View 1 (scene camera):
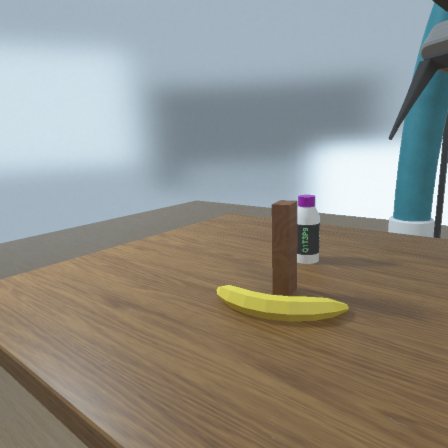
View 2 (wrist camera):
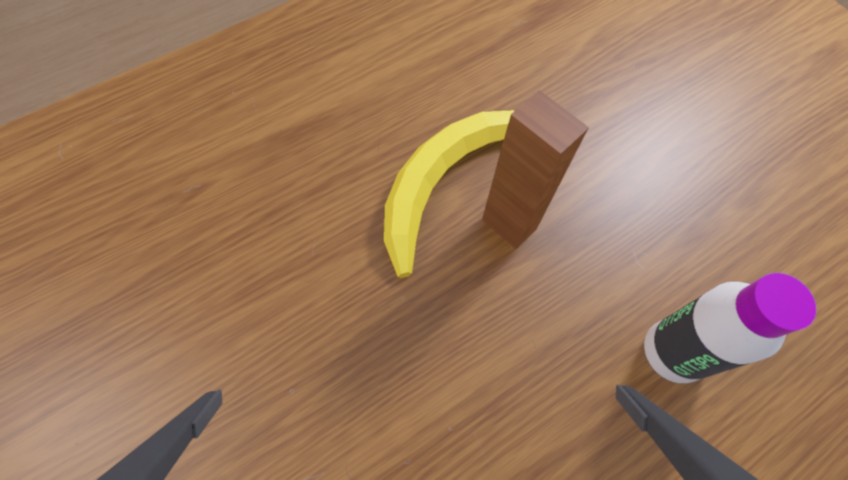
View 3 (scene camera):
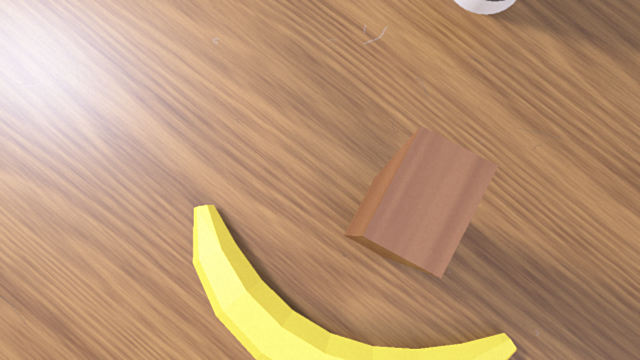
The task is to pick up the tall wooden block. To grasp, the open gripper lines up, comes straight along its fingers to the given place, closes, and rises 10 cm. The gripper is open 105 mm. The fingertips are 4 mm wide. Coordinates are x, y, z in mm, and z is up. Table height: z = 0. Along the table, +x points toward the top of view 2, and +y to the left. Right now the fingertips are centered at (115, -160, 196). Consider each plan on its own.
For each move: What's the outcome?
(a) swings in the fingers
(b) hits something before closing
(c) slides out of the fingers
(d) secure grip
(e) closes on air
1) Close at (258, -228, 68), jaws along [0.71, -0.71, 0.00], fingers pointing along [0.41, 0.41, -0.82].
d
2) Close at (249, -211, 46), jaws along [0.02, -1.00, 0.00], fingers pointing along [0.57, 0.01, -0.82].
c
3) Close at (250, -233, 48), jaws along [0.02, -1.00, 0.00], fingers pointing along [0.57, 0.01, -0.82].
c
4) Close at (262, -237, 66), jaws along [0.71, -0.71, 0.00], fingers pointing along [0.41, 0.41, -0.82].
d
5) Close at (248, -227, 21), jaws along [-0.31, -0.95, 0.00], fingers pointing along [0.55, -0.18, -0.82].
c
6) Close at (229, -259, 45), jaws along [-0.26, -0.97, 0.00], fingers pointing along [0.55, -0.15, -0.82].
e
